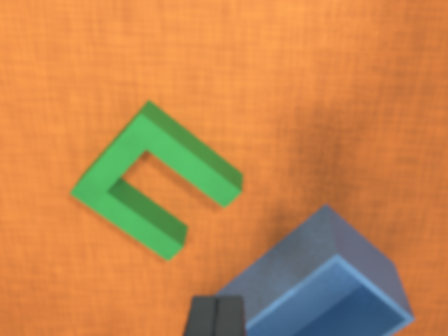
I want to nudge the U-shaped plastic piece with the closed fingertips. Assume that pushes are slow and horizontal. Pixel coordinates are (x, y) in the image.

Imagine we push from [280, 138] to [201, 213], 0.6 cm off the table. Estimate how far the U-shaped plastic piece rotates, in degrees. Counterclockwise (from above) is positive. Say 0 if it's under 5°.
-37
